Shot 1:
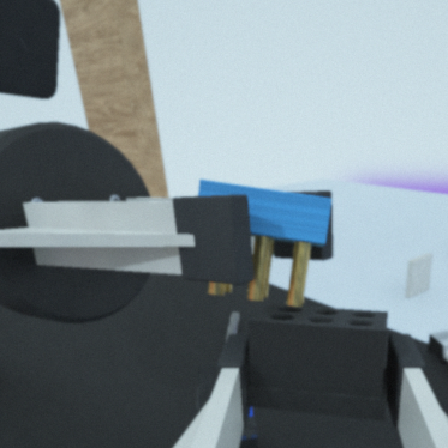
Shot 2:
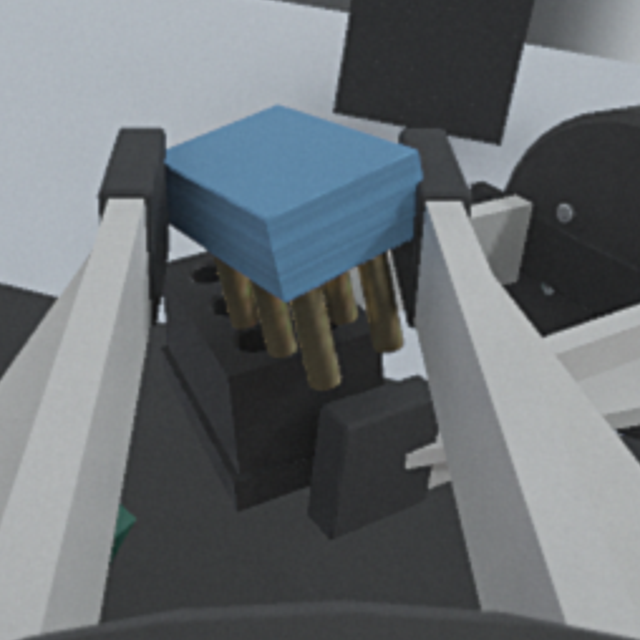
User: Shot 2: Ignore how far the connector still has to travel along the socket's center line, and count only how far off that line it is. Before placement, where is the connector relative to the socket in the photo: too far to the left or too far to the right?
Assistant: It's too far to the right.
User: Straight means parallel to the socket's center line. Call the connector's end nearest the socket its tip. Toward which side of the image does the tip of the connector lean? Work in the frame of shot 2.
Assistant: Right
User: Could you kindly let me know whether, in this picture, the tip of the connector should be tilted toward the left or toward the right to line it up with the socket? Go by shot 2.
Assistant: The tip should be tilted toward the left.
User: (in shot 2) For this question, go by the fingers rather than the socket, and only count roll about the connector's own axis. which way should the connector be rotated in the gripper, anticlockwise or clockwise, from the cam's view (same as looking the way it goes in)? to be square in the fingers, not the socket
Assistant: clockwise
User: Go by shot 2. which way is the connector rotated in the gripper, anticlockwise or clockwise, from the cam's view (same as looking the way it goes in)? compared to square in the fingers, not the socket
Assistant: anticlockwise
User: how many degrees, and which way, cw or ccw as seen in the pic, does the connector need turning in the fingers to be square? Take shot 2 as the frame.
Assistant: 31° cw
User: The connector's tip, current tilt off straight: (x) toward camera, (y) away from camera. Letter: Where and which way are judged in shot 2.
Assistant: x
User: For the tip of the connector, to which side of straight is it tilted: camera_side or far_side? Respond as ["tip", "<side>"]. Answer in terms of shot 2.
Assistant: ["tip", "camera_side"]
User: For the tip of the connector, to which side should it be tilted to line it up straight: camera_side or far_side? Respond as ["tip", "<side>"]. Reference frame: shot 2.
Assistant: ["tip", "far_side"]
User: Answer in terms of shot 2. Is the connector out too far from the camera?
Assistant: No
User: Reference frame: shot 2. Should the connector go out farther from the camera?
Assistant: Yes
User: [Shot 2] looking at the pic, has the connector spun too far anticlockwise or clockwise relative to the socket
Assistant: anticlockwise
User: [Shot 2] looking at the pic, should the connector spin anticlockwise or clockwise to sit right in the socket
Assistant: clockwise
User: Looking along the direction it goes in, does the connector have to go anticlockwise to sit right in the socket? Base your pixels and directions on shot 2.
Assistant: No
